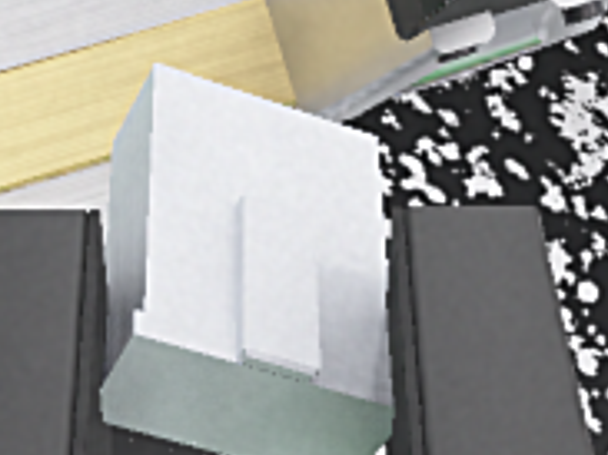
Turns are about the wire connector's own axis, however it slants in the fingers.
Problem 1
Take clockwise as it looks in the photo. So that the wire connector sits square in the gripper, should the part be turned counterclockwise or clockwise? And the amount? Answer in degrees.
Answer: Counterclockwise, 24°
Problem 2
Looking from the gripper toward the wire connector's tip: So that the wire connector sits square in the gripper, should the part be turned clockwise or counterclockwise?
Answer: Counterclockwise
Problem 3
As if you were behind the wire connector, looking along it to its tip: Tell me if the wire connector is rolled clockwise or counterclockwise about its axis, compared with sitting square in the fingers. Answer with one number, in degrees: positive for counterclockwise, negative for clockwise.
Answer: -24
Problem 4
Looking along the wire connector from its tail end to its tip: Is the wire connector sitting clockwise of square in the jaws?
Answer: Yes
